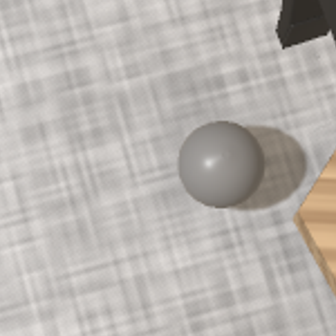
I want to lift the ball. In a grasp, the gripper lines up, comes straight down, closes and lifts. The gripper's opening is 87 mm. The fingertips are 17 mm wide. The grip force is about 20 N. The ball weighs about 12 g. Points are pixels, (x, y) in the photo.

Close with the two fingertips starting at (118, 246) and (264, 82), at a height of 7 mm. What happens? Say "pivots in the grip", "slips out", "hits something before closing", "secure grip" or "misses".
secure grip
